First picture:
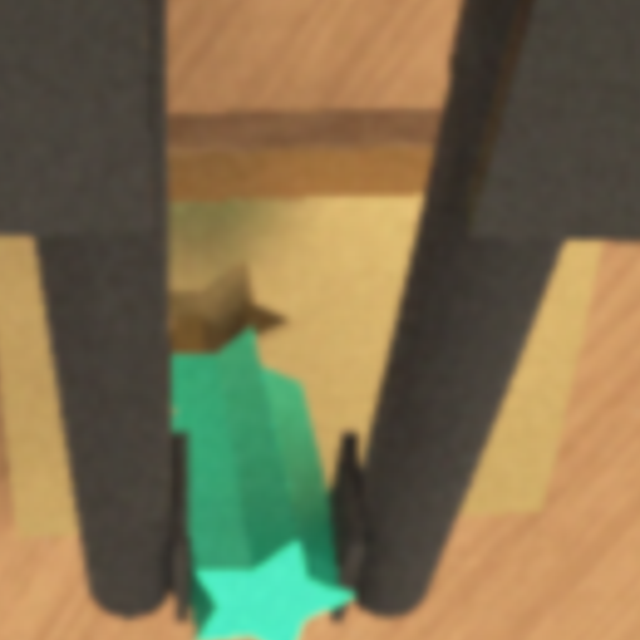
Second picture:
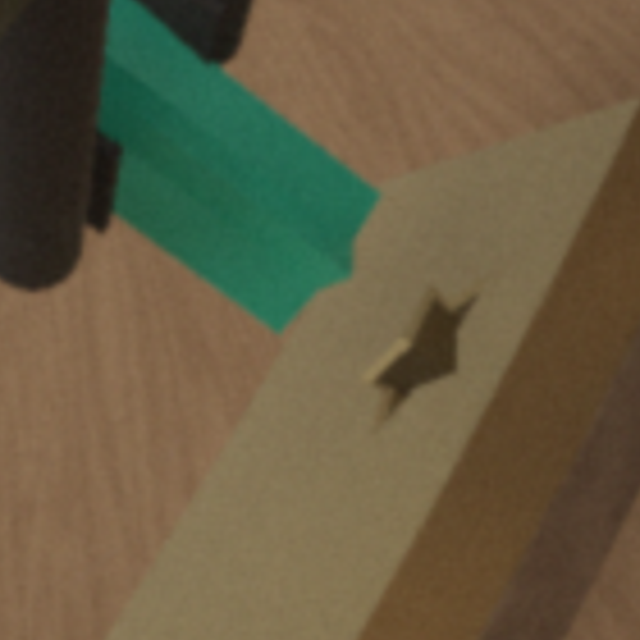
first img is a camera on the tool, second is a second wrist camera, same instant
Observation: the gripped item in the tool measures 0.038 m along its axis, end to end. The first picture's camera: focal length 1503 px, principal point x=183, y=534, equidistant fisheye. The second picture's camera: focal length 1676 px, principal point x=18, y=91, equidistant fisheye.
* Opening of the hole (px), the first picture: x=216, y=327
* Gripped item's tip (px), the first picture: x=227, y=386
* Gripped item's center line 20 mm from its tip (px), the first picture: x=247, y=492
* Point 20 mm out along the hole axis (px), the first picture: x=230, y=428
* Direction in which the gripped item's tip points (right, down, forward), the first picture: [-0.09, -0.68, 0.73]
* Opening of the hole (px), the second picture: x=421, y=349
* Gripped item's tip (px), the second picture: x=322, y=259
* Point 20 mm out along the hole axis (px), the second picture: x=279, y=243
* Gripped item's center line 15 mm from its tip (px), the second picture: x=212, y=176
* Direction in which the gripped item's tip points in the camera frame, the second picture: [0.79, 0.59, 0.17]
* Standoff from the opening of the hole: 16 mm
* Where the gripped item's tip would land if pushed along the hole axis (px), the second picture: x=438, y=346
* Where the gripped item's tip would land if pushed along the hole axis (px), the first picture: x=216, y=305

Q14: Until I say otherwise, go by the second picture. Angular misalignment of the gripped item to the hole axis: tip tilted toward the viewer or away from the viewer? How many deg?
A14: 3.8° away

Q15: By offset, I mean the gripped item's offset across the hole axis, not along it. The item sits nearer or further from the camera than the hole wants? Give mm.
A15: Nearer, 3 mm.

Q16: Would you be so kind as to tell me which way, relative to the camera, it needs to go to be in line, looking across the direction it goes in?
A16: Away from the camera

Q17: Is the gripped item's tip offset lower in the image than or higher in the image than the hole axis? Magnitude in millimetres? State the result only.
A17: 1 mm higher

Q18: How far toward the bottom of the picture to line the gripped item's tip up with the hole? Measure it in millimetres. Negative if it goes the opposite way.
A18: 1
